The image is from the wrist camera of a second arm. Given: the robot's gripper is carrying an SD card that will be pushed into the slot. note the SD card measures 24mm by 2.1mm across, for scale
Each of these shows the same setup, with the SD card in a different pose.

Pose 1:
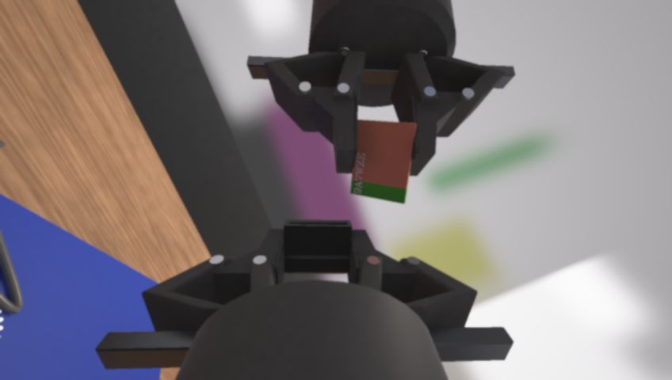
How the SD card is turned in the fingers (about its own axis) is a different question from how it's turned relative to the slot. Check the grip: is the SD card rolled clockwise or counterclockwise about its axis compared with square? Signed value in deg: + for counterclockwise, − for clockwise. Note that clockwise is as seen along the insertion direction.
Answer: -26

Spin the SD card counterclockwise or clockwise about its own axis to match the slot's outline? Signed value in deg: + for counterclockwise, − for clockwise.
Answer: 30

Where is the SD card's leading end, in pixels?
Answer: (376, 198)

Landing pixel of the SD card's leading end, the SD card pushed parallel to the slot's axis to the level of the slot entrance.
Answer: (374, 223)

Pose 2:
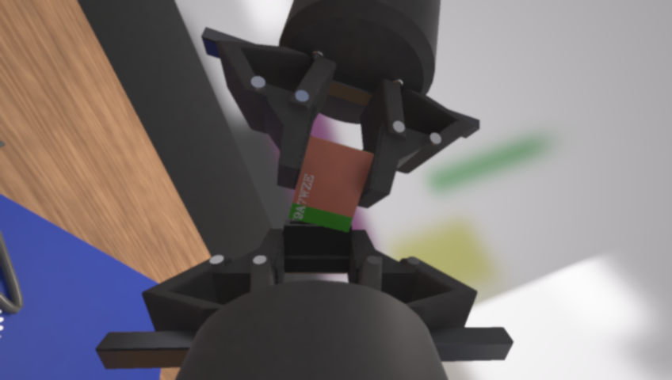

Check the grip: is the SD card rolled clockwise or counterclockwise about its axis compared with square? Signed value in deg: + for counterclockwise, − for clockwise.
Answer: 0

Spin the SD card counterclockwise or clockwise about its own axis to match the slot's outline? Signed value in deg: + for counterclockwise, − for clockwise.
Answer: -2

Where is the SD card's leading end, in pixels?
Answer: (318, 224)

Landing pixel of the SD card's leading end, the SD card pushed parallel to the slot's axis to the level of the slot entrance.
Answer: (318, 233)

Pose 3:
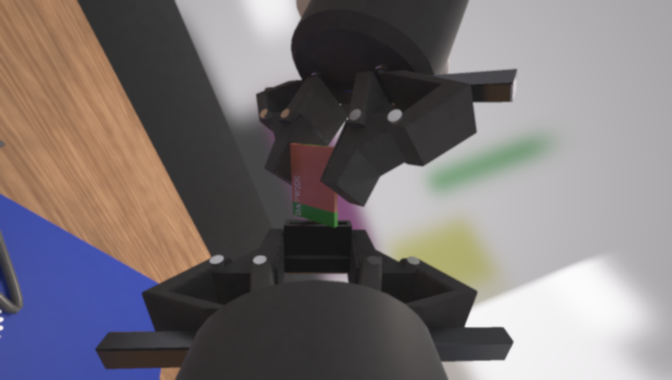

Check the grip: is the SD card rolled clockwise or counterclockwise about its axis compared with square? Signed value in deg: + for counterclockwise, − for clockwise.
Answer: 0

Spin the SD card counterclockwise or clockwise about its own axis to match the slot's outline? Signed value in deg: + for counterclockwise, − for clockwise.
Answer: 42

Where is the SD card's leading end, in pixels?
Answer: (314, 220)

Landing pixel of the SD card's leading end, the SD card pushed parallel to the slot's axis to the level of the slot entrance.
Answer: (313, 223)

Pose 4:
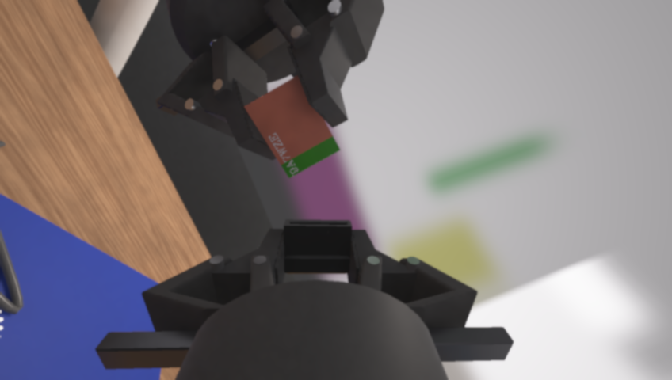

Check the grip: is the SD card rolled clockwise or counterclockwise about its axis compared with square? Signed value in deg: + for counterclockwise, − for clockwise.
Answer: 11

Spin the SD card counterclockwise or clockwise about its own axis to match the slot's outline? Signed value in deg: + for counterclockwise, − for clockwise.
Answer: -1

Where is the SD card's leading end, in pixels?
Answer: (314, 163)

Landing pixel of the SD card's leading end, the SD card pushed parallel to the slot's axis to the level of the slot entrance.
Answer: (313, 222)

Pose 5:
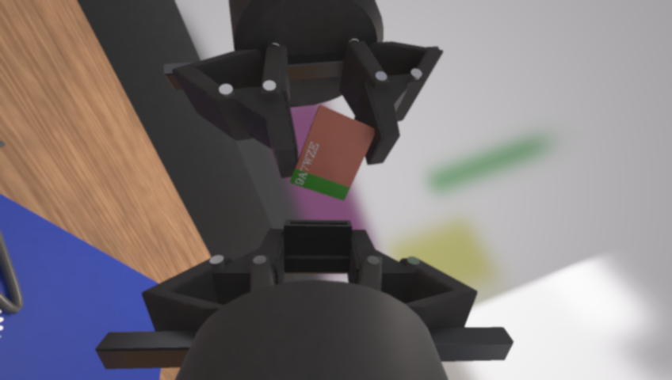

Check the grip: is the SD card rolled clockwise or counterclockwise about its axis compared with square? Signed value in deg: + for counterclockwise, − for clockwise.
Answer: -2

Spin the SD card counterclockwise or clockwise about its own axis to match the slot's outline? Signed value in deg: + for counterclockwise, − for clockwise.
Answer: -9

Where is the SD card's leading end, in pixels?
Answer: (317, 191)

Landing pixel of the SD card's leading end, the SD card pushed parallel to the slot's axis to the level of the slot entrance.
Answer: (316, 225)

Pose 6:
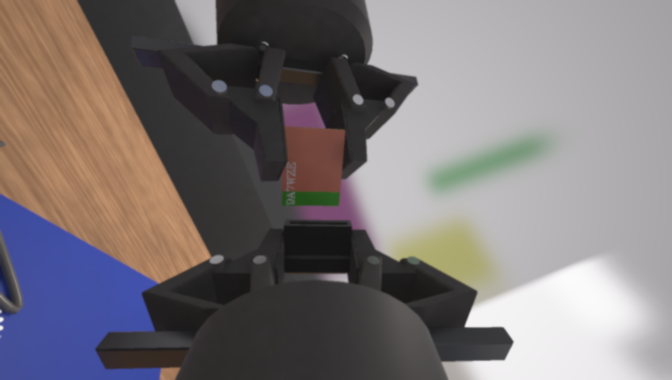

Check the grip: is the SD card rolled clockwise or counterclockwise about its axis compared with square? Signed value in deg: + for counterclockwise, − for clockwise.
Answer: -10

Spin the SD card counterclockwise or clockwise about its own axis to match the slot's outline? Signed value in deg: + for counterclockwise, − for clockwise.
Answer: -8

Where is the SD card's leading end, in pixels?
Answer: (310, 205)

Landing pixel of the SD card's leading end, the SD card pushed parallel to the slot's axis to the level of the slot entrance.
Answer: (310, 223)

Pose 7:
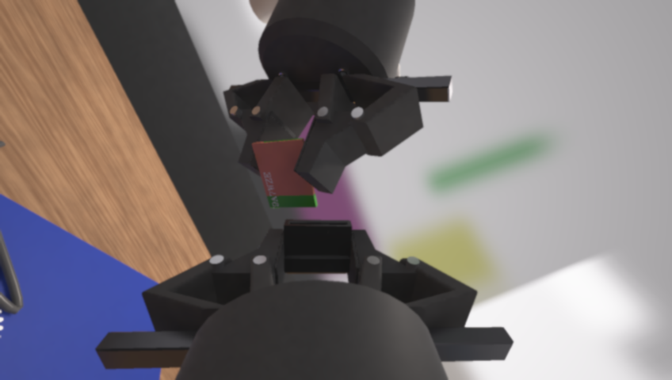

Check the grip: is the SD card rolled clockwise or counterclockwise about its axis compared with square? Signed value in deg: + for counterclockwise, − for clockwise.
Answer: 14

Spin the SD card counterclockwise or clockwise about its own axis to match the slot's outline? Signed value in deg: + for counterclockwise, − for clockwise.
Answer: 19

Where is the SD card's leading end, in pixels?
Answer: (293, 206)

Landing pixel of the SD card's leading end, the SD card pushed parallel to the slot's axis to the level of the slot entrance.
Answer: (293, 212)

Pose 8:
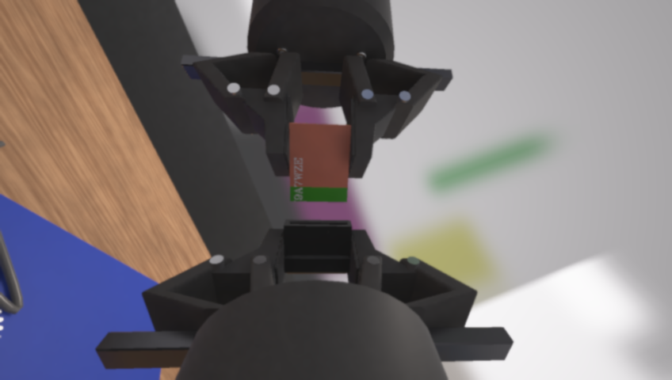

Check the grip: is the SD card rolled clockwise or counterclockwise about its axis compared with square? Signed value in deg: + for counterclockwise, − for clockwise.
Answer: 0

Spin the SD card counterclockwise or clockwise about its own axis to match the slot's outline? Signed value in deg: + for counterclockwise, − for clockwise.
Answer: 0

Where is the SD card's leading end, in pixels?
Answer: (318, 201)

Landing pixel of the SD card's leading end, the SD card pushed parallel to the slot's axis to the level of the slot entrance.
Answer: (318, 222)
